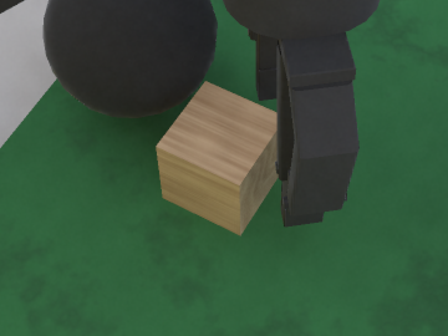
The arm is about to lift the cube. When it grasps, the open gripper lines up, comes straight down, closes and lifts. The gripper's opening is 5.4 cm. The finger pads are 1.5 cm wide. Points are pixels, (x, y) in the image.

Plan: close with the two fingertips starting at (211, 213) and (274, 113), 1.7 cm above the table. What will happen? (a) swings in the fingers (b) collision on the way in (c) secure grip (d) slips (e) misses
c
